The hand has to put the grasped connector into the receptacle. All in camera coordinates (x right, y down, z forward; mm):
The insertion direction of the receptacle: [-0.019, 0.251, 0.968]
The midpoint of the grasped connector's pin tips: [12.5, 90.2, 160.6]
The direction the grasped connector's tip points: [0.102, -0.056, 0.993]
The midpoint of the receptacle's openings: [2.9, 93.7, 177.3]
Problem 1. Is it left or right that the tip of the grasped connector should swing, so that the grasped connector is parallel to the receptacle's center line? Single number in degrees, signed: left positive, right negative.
7

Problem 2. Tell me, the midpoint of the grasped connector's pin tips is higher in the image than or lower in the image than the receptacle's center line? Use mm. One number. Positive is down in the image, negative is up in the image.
1

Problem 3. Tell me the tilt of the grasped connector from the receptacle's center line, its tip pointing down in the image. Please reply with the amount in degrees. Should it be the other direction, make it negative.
-18

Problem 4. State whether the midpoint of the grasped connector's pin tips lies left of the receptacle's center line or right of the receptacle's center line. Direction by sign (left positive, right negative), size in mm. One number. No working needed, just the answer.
-9
